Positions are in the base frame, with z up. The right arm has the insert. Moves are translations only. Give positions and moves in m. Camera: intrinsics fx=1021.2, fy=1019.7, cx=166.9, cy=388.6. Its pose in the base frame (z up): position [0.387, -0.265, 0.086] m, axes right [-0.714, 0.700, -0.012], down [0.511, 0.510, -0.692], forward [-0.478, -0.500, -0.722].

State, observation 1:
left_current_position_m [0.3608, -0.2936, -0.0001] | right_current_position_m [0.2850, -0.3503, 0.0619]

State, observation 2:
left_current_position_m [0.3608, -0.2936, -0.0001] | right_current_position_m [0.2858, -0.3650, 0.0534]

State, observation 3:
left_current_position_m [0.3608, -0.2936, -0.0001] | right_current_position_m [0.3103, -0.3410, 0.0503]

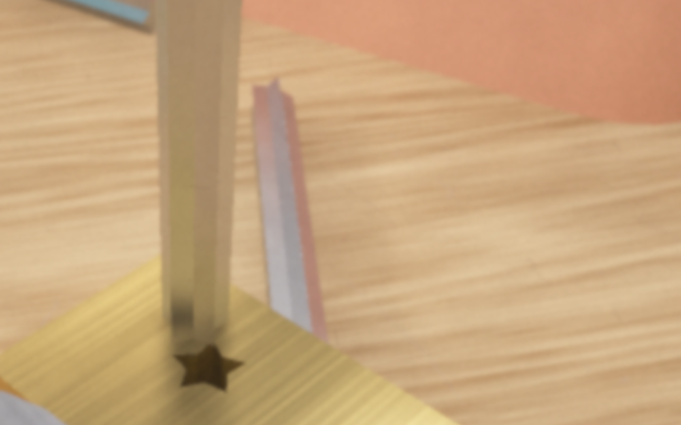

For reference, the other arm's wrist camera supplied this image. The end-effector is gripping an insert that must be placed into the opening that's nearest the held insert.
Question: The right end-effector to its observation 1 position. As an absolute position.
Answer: [0.2850, -0.3503, 0.0619]
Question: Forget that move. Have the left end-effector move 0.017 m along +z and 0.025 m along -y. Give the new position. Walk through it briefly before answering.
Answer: Now at [0.3608, -0.2936, -0.0001]
Move by [0.0000, -0.0250, 0.0170]
x: 0.3608 + 0.0000 = 0.3608
y: -0.2936 - 0.0250 = -0.3186
z: -0.0001 + 0.0170 = 0.0169
Answer: [0.3608, -0.3186, 0.0169]
